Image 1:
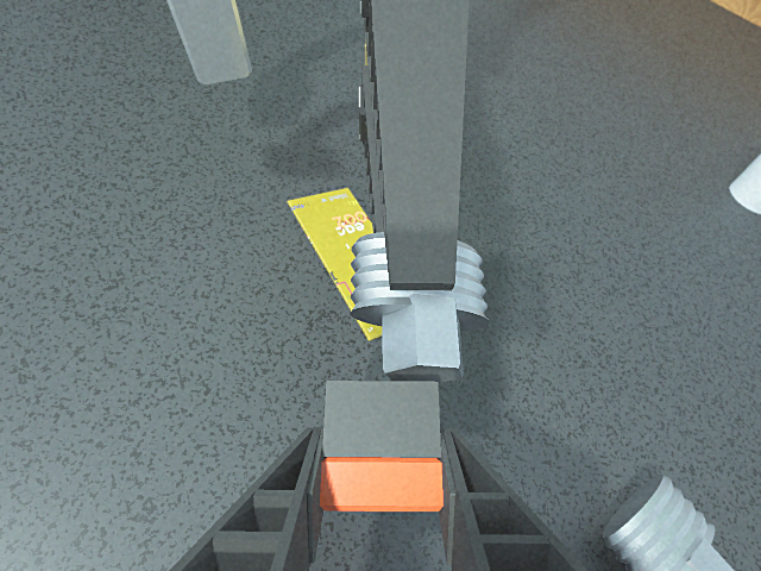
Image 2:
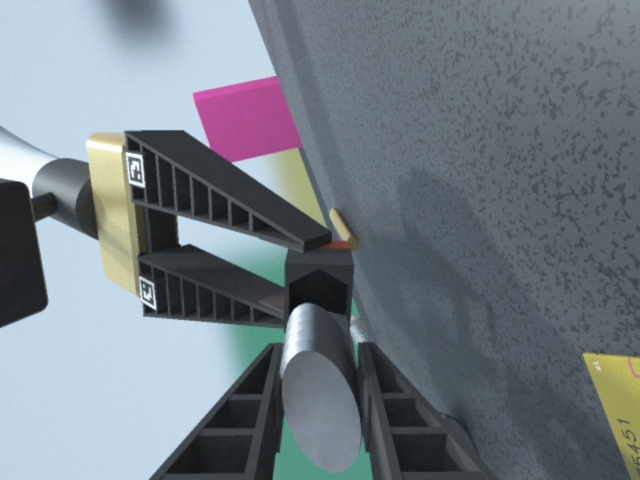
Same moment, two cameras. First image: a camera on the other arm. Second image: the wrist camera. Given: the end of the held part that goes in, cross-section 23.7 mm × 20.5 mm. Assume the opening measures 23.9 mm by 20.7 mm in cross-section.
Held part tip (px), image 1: [424, 375]
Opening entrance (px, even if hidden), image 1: [381, 391]
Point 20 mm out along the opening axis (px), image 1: [382, 321]
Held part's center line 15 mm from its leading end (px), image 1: [421, 323]
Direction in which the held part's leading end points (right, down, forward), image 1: [0.01, 0.91, -0.42]
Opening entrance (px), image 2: [318, 299]
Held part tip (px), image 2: [321, 336]
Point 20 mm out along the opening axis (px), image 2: [318, 328]
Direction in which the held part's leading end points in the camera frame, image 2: [0.00, -0.29, 0.96]
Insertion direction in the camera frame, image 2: [0.00, -0.30, 0.95]
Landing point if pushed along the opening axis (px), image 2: [321, 329]
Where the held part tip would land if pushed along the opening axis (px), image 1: [424, 393]

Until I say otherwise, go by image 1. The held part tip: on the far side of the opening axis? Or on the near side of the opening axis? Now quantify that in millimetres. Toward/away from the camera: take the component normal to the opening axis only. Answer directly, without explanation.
2.1 mm to the far side

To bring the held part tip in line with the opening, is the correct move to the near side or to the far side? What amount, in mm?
2.1 mm to the near side

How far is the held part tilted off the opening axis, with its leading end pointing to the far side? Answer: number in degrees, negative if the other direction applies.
0.1

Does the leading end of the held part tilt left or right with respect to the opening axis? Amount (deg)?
1.0° right

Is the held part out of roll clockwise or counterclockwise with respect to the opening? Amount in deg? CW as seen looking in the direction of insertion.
16.6° counterclockwise

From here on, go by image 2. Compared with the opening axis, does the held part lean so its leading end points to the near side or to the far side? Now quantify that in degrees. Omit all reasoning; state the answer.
1.0° to the far side
